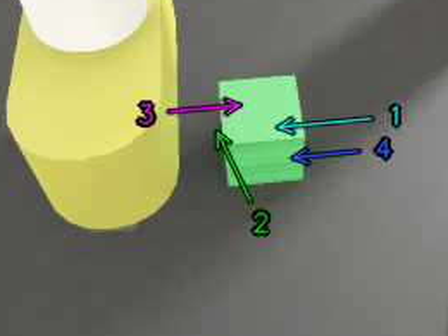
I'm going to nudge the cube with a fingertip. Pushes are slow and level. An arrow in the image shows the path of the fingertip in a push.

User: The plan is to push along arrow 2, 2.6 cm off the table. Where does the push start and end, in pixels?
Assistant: From (250, 201) to (217, 132)

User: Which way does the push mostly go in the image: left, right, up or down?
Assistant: up

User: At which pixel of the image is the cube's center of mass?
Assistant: (261, 131)

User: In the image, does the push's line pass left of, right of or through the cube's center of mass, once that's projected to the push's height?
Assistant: Left of it

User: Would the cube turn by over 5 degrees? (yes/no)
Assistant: yes
